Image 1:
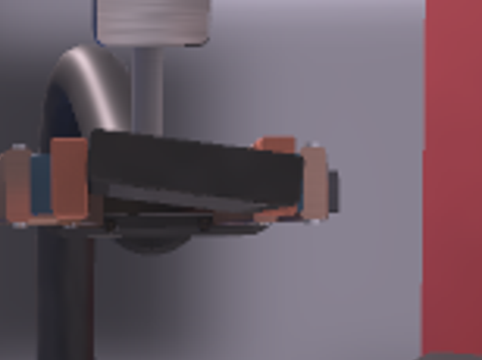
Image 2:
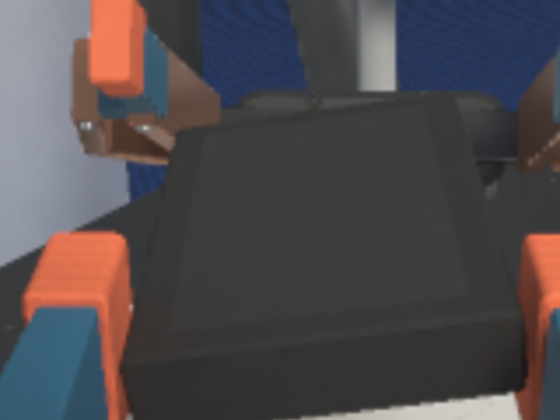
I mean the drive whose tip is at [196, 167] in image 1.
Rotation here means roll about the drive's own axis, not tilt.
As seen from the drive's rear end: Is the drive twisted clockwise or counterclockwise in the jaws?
counterclockwise
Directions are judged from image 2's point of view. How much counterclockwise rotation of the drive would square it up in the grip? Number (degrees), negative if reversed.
-8
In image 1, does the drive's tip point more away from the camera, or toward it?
toward
